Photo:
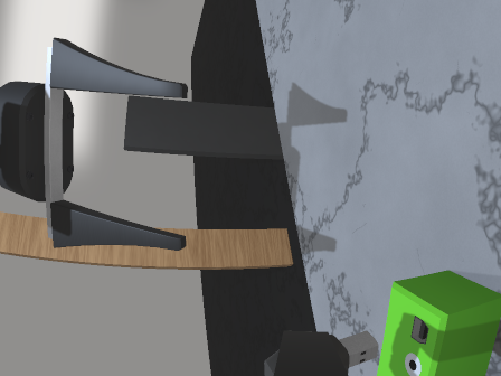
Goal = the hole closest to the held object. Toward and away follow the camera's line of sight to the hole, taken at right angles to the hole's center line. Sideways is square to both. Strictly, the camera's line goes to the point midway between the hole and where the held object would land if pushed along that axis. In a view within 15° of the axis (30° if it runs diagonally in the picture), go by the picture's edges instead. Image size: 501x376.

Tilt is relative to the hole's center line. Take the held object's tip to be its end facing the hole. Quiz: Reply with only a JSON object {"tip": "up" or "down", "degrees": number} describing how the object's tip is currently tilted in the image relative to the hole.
{"tip": "up", "degrees": 7.1}
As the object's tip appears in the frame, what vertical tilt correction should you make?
Tip tilted down
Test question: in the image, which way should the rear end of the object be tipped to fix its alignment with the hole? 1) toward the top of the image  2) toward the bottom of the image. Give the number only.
1
